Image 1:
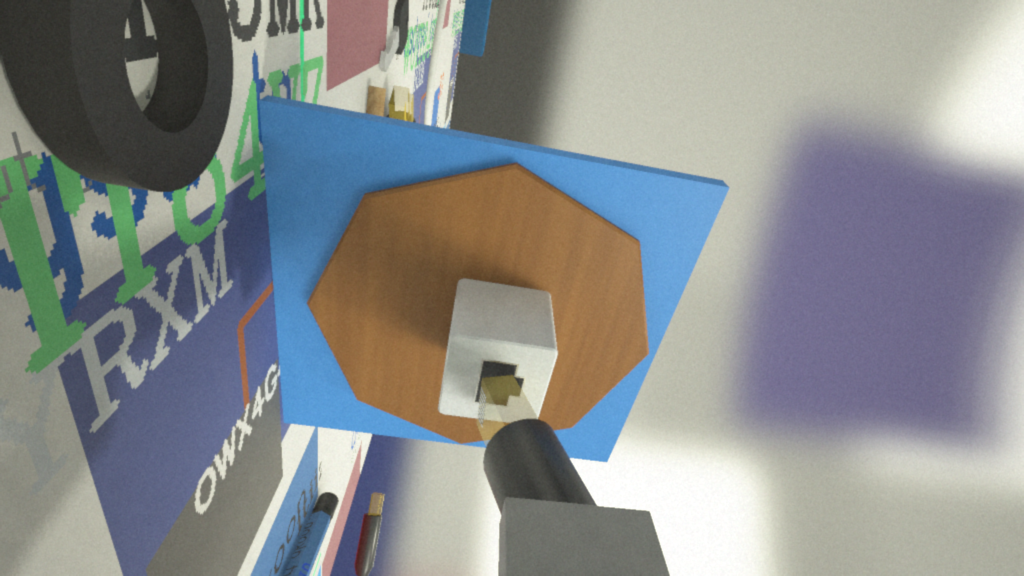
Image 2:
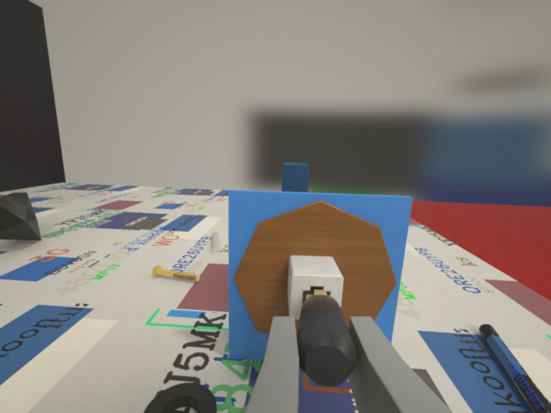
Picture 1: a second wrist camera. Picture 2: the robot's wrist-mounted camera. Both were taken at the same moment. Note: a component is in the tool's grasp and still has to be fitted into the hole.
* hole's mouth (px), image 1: (495,383)
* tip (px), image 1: (494,398)
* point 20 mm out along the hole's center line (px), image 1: (492,462)
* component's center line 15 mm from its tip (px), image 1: (518,449)
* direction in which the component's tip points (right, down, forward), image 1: [-0.33, -0.44, 0.84]
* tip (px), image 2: (319,302)
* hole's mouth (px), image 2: (316,298)
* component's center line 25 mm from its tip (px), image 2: (321,321)
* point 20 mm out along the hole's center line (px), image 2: (324,327)
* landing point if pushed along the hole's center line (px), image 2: (318,298)
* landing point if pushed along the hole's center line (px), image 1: (494,387)

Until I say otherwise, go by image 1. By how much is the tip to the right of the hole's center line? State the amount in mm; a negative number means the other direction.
-0.2

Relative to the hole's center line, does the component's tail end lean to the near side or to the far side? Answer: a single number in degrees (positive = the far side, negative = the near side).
-6

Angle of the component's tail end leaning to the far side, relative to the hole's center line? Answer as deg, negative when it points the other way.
-6

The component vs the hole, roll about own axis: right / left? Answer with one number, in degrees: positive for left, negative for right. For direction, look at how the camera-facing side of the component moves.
2

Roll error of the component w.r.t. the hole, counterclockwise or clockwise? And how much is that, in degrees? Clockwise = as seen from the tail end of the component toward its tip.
2 deg counterclockwise

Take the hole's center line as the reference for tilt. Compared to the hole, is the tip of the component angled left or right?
Left.

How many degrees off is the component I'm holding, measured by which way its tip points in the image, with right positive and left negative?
-19°

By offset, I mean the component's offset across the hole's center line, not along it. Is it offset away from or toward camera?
Away

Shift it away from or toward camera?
Toward
